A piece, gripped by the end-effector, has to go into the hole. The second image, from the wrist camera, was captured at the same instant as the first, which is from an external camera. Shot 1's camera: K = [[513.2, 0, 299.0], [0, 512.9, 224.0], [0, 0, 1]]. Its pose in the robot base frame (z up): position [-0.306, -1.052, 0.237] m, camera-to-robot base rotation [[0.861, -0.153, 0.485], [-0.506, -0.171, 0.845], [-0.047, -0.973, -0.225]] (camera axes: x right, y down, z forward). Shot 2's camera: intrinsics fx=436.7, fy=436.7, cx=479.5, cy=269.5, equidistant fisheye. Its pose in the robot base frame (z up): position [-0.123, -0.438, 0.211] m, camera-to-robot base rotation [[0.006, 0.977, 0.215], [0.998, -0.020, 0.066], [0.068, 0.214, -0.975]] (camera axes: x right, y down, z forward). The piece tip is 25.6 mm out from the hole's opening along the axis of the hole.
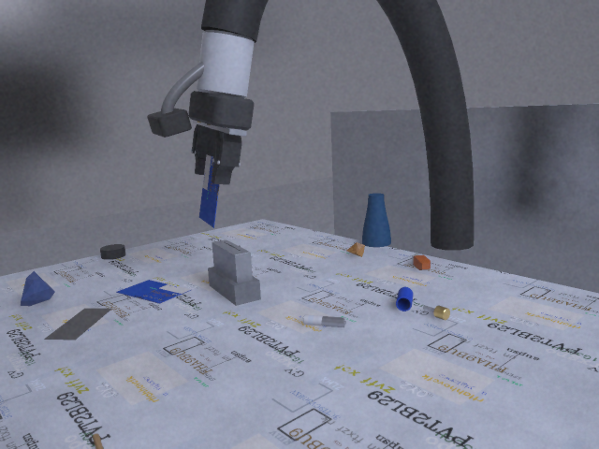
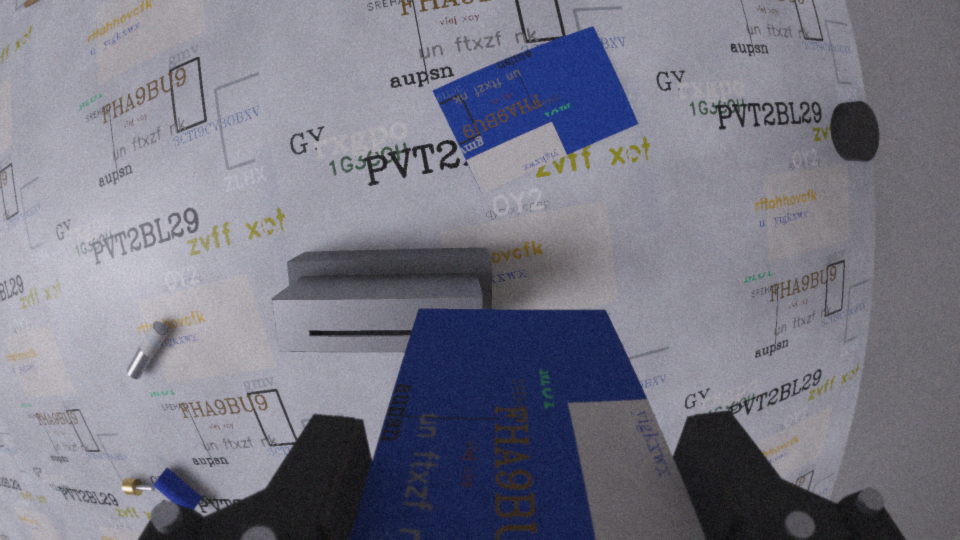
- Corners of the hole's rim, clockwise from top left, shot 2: [310, 331], [460, 329], [460, 334], [311, 335]
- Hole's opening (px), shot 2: [383, 333]
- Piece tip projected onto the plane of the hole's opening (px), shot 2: [502, 287]
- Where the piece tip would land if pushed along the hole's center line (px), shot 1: [208, 241]
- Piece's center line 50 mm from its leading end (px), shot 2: [523, 434]
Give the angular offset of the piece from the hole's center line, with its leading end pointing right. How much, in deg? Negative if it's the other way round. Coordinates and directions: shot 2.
5
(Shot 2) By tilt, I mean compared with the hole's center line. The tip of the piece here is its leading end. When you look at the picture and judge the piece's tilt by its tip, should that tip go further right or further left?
The tip should go further left.
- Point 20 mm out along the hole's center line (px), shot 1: [230, 230]
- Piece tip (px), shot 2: [513, 310]
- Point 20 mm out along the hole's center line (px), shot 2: [374, 356]
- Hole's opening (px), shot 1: [231, 245]
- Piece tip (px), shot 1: [206, 222]
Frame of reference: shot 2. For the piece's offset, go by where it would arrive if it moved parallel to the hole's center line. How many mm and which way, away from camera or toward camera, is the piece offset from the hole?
18.8 mm toward the camera.
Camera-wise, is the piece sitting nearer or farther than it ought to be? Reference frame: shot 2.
nearer
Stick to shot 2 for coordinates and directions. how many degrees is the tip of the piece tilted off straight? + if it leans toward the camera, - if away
+11°
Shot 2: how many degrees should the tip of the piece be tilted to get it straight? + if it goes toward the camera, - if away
-11°
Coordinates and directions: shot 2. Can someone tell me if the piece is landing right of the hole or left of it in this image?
It's landing right of it.
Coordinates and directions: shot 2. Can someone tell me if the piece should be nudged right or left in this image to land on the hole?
It should be nudged left.
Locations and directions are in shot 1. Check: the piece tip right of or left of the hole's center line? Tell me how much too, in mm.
Left, 29.3 mm
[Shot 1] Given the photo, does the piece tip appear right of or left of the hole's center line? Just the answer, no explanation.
Left
